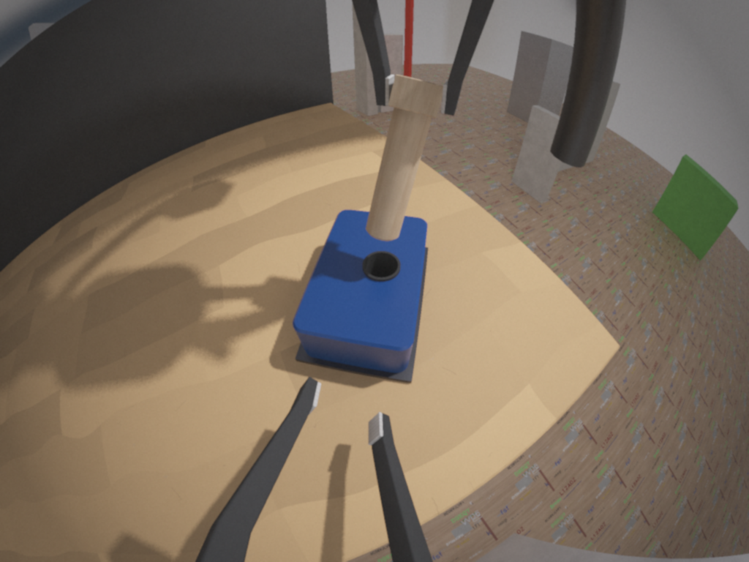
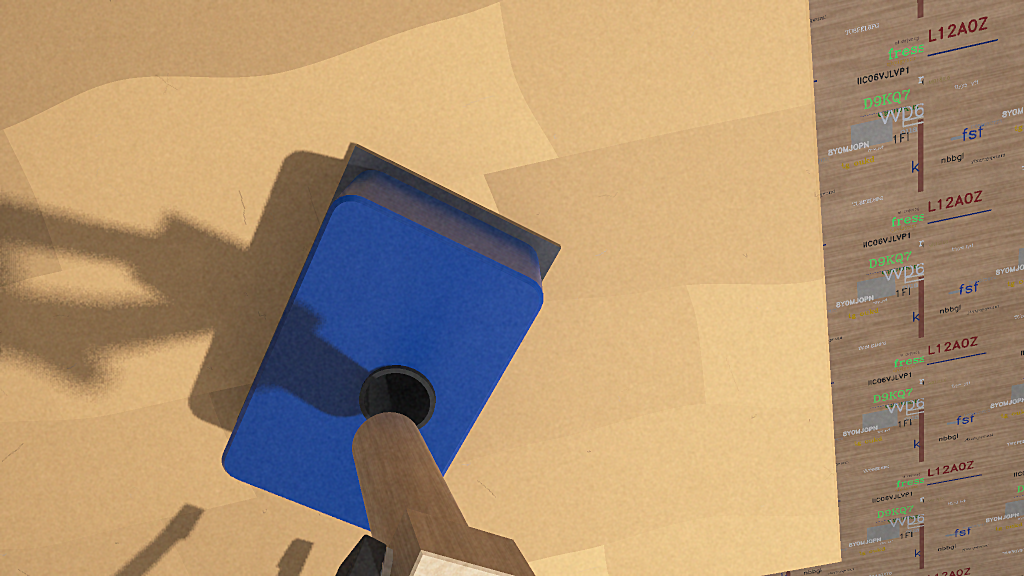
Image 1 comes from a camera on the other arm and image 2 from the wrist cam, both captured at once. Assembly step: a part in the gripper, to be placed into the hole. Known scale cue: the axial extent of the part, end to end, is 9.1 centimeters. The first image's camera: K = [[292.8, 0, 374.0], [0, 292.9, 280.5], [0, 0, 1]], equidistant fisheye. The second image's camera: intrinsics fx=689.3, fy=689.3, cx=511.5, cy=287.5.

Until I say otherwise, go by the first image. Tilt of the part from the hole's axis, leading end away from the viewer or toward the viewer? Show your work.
If it were straight, the part would be seen about 47° from end-on
It's seen about 65° from end-on
Its rear end leans 65 - 47 = 18° away from the viewer, so its leading end points toward the viewer
Answer: toward

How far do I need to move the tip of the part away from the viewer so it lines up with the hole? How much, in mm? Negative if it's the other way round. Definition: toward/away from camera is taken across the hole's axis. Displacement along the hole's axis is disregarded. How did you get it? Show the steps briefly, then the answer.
The first image: leading end at (381, 234), hole at (381, 264)
The second image: leading end at (386, 442), hole at (397, 402)
Let g be the gap along the axis, d the offset away from the first image's camera, and s the offset to the right in the first image
s ≈ 0.0 mm
In the first image it looks 18.3 mm out along the axis: 0.66 g + 0.75 d = 18.3
In the second image it looks 12.5 mm out along the axis: 0.53 g - 0.85 d + 0.01 s = 12.5
Solving: g = 26.0 mm, d = 1.5 mm
Answer: -1.5
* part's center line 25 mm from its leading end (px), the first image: (391, 196)
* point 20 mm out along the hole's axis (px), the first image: (381, 243)
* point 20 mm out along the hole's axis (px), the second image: (387, 435)
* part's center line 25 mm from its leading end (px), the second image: (398, 476)
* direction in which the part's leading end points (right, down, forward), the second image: [-0.31, -0.15, 0.94]
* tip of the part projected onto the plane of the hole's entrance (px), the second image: (398, 398)
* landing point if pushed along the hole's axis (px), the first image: (381, 262)

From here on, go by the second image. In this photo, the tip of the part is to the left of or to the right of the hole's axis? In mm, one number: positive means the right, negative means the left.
0.0
